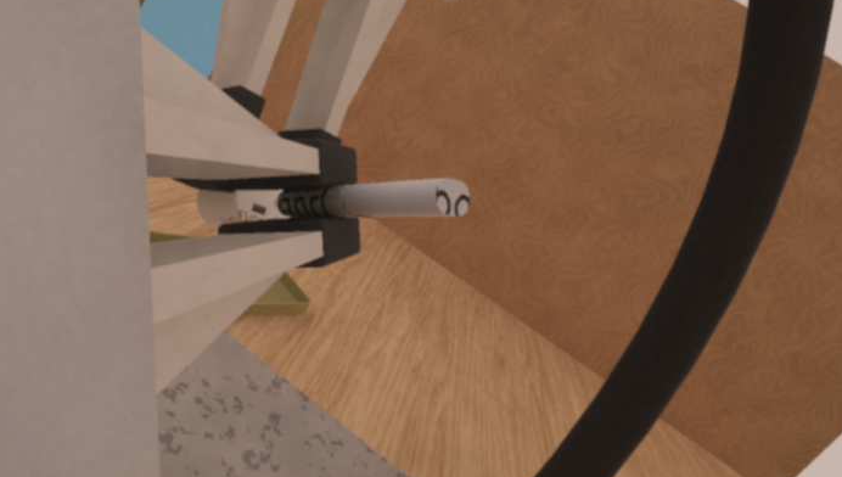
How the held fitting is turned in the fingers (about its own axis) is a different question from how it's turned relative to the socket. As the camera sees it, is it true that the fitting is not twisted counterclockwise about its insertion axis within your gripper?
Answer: Yes
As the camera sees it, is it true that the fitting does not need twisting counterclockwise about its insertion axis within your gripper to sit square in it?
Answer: No
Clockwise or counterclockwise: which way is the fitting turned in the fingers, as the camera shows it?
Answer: clockwise
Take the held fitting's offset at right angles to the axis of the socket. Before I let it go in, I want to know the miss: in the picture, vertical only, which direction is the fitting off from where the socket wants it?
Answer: Up
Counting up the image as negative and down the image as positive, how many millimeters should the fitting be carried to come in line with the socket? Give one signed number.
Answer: +1.3 mm
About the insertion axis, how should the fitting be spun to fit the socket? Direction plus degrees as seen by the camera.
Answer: CW 13°
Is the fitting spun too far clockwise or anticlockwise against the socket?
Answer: anticlockwise
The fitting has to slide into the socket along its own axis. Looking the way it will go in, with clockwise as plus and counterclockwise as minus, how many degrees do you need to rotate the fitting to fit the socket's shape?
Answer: +13°
